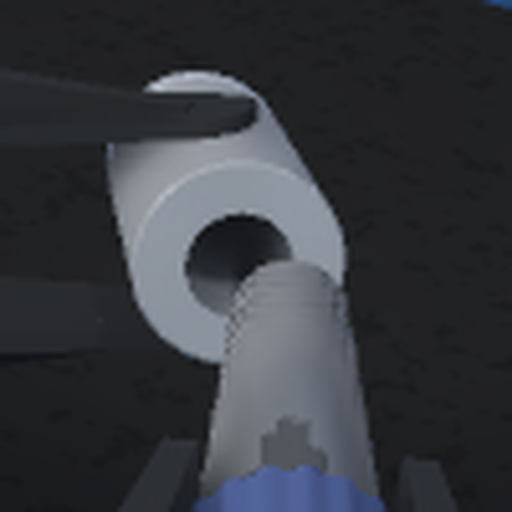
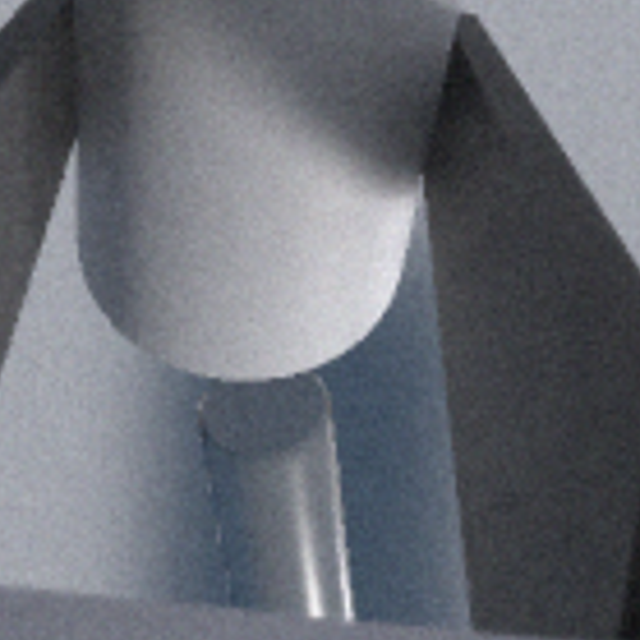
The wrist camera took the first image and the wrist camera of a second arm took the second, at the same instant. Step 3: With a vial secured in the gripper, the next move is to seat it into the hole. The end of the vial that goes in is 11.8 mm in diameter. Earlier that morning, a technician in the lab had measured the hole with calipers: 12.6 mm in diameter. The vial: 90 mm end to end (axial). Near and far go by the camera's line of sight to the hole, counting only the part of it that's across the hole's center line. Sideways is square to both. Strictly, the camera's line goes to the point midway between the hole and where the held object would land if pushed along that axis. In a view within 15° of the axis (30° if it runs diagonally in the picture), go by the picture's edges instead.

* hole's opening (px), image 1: [240, 266]
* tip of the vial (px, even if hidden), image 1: [290, 316]
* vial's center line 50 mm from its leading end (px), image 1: [289, 451]
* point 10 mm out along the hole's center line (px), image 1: [252, 295]
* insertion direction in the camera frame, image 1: [-0.20, -0.36, 0.91]
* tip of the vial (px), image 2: [263, 404]
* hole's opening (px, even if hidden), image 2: [240, 237]
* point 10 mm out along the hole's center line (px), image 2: [233, 311]
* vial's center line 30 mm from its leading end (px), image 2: [291, 599]
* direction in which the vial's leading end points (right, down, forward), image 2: [-0.09, -0.81, -0.57]
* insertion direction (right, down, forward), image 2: [0.07, -0.72, -0.69]
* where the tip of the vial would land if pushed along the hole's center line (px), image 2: [287, 221]
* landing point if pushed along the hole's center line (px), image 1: [252, 235]
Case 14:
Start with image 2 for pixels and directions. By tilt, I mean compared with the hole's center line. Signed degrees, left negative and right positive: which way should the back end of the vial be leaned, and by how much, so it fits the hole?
-10°
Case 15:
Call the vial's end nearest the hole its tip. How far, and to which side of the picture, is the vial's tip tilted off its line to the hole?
10° to the left
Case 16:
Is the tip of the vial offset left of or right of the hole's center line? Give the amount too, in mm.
right, 3.4 mm
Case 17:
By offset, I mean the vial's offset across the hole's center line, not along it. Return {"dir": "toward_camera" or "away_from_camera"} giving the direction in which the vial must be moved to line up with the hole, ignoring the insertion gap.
{"dir": "toward_camera"}
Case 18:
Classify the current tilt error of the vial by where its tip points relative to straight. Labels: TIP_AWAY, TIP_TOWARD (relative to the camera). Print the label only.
TIP_AWAY
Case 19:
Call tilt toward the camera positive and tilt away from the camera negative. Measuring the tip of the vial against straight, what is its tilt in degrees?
-8°
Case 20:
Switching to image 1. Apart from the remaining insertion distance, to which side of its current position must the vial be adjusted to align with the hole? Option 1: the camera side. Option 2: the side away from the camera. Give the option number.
2
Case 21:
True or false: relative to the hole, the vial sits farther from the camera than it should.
False
